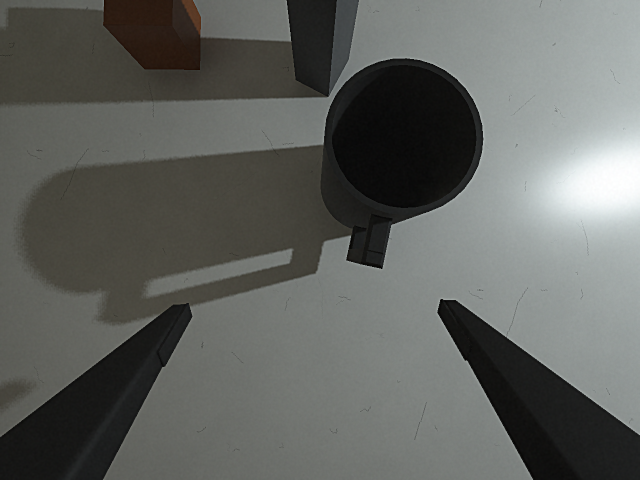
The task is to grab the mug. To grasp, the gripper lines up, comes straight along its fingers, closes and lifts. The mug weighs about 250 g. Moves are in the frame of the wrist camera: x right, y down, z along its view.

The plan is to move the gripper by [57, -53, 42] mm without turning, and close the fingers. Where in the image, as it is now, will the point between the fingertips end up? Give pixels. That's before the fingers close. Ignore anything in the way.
[416, 196]

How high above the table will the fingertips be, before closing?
83 mm

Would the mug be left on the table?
No.
